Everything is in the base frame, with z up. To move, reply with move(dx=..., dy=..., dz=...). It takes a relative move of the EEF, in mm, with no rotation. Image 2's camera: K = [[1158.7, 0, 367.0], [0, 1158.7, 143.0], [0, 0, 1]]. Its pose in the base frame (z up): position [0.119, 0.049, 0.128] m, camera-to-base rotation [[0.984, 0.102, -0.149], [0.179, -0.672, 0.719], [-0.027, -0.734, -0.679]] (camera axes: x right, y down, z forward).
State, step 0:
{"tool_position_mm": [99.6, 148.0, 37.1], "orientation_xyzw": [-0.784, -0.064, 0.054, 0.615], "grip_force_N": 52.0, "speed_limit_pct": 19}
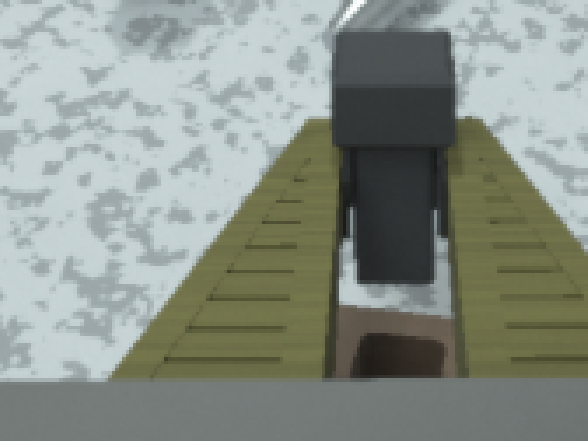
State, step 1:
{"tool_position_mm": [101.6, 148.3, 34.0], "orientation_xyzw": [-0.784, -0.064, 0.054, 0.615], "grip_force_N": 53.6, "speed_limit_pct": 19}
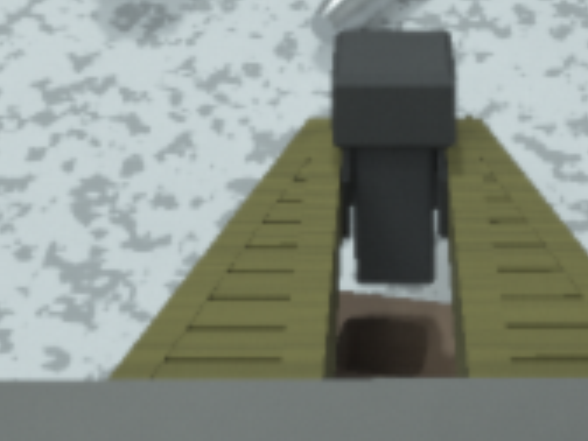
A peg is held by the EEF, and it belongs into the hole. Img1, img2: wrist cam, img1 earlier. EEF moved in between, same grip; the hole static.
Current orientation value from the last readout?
[-0.784, -0.064, 0.054, 0.615]
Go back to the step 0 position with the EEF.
move(dx=-2.0, dy=-0.3, dz=3.1)
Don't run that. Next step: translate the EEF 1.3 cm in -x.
move(dx=-13.0, dy=0.0, dz=0.0)
